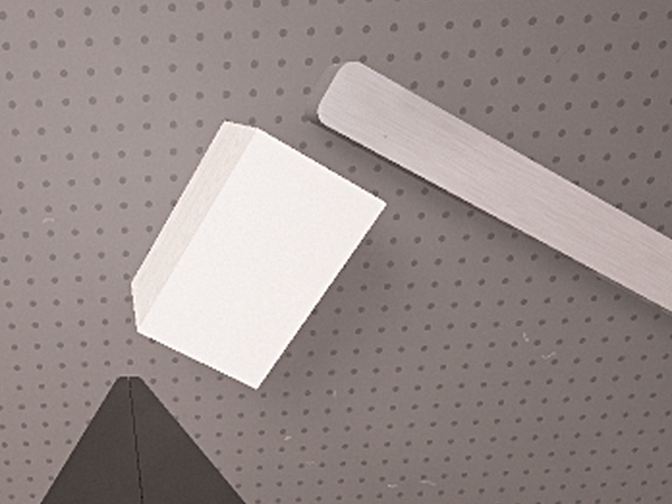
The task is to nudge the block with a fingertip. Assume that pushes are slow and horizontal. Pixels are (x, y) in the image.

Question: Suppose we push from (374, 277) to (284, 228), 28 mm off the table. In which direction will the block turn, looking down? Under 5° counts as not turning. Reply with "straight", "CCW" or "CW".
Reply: CCW
